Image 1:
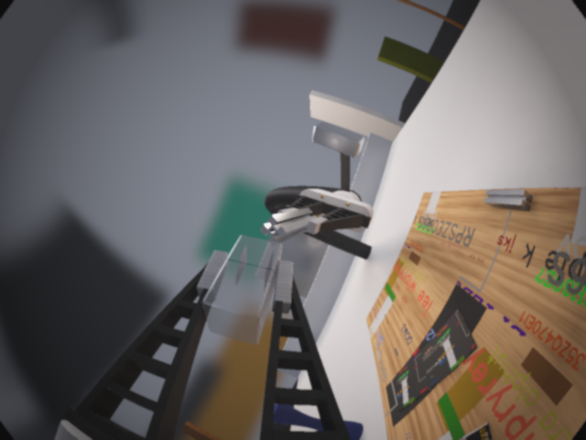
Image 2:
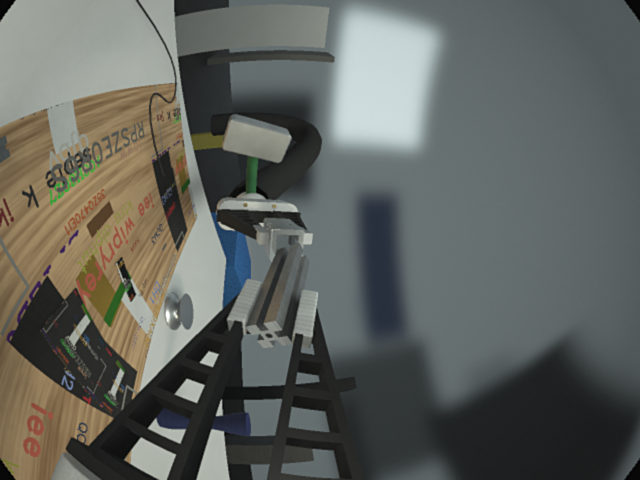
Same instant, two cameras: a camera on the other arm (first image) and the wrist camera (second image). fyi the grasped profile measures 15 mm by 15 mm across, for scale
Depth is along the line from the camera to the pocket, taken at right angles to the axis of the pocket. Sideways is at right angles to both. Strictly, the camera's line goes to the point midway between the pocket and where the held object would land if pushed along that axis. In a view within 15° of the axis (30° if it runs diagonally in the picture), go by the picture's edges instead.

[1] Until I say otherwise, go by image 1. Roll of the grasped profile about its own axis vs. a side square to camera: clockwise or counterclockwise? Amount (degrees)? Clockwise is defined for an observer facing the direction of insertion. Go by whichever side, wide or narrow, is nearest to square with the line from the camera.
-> 24° clockwise
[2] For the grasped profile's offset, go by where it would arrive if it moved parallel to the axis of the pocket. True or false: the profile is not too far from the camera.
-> True
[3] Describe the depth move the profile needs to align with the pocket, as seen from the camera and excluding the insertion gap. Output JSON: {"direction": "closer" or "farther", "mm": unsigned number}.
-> {"direction": "farther", "mm": 1.4}
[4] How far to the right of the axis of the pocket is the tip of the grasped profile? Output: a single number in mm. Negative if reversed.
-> 1.2
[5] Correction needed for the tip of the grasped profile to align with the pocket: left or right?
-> left
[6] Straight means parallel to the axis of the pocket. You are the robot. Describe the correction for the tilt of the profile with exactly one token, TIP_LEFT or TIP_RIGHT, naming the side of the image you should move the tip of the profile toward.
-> TIP_RIGHT
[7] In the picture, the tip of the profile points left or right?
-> left
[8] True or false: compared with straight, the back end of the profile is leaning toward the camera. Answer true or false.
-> false
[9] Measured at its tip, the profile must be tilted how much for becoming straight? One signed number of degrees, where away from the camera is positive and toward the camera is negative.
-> +11°
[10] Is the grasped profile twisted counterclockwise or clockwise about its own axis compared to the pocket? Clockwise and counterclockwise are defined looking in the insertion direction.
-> counterclockwise
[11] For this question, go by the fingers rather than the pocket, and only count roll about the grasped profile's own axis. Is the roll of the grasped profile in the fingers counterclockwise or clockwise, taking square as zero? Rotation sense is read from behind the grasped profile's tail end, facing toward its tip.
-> counterclockwise
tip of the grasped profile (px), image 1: (272, 231)
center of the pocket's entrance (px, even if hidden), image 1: (259, 256)
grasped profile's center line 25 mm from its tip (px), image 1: (289, 225)
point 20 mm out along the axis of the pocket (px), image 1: (267, 236)
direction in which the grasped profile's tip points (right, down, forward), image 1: [-0.44, 0.13, -0.89]
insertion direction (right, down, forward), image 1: [-0.14, 0.49, -0.86]
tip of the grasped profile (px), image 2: (293, 256)
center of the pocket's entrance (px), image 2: (287, 246)
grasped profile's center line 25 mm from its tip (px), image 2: (285, 281)
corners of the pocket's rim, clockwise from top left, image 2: (277, 235), (298, 235), (296, 256), (275, 256)
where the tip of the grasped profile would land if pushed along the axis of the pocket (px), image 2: (285, 244)
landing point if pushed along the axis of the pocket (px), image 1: (262, 255)
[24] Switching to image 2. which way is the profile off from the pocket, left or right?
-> left
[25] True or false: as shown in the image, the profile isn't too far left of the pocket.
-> False
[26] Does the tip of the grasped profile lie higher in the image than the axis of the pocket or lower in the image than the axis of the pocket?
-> higher
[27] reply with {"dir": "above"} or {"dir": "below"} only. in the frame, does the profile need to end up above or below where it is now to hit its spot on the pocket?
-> {"dir": "below"}
